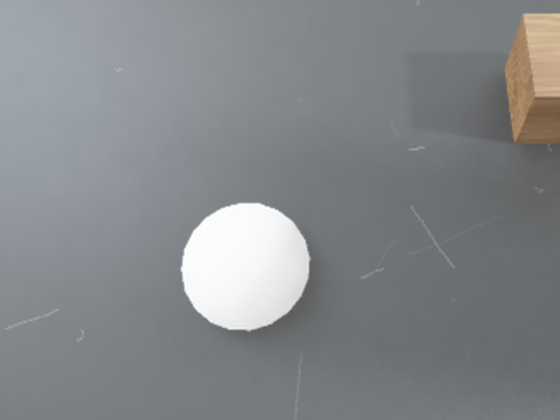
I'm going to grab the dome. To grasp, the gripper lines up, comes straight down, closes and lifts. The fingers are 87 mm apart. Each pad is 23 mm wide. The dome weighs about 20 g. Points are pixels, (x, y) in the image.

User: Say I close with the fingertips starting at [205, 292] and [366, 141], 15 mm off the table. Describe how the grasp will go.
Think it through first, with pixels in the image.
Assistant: Way in: a finger hits the dome at [200, 288].
Answer: A finger hits the dome on the way in.
